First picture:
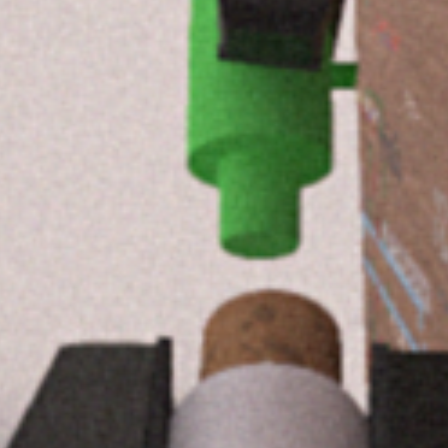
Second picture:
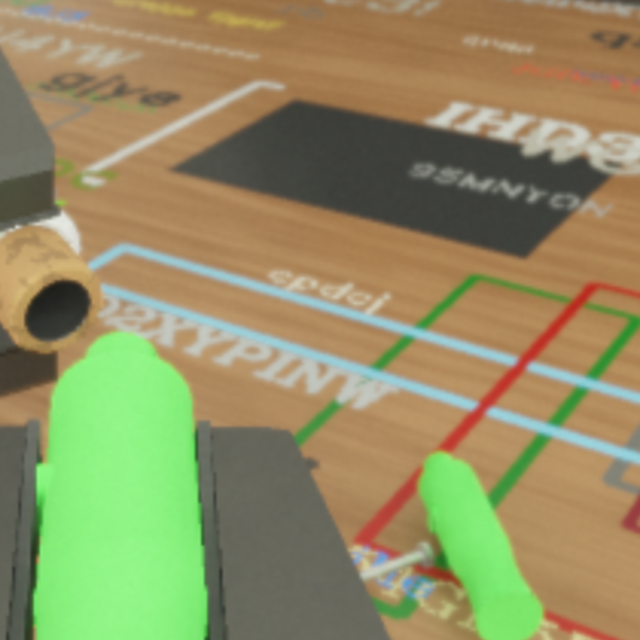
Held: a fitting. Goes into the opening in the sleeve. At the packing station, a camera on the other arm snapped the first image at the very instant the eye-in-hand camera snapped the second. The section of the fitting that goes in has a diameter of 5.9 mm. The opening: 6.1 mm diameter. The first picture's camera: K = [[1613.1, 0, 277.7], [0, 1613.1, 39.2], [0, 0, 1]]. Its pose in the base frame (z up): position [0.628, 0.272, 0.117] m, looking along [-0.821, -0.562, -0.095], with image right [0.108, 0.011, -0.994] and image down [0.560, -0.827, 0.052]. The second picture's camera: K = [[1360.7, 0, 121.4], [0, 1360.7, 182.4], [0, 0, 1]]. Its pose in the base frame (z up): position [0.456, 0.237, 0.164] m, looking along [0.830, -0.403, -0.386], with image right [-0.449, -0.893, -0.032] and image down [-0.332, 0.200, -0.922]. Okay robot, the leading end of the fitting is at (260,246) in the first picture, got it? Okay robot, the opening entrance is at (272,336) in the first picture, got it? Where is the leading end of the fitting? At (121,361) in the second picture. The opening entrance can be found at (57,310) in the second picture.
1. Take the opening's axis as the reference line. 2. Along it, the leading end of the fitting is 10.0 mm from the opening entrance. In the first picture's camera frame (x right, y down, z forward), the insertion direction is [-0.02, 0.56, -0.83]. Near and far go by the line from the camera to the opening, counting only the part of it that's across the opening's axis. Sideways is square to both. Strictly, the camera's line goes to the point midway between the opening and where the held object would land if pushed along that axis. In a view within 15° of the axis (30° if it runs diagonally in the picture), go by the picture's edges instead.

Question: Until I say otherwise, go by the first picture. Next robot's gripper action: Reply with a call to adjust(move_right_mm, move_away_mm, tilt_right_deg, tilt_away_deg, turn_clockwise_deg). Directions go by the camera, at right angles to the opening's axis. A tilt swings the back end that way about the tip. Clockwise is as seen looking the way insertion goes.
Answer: adjust(1.0, -1.1, 2, 27, 0)
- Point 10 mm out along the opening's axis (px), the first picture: (275,234)
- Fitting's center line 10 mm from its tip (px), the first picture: (260,118)
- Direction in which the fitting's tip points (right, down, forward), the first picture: [0.01, 0.88, -0.48]
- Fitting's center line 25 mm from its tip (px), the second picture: (121,585)
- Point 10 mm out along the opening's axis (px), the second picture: (108,374)
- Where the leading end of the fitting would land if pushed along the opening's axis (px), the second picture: (69,298)
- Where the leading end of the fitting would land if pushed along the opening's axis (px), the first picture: (256,348)
